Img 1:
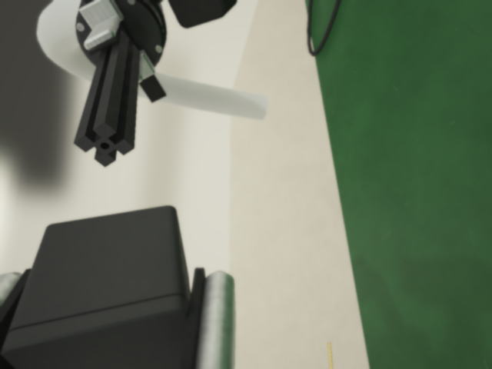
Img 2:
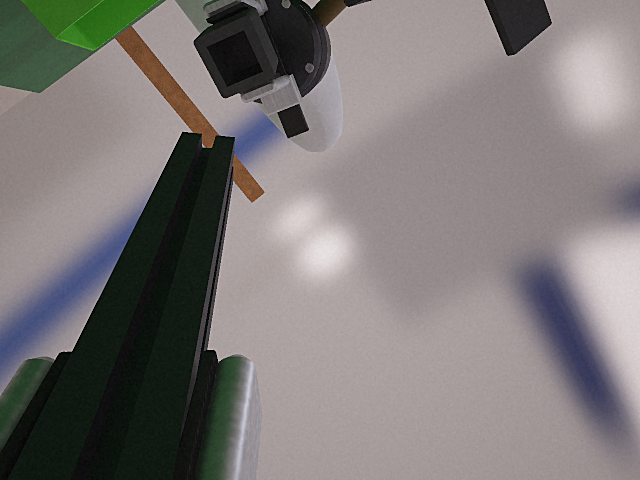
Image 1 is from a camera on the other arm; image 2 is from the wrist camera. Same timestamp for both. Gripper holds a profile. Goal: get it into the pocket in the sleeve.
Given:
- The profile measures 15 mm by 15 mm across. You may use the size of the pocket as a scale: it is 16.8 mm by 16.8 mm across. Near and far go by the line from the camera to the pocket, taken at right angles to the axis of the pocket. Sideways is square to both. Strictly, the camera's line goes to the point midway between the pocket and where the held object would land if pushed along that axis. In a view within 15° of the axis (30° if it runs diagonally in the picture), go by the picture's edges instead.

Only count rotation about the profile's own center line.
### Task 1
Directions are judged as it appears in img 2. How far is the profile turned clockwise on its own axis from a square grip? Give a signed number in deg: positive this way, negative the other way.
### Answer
+8.1
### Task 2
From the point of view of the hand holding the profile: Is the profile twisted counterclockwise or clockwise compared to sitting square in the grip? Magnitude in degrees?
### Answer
clockwise, 8.1°
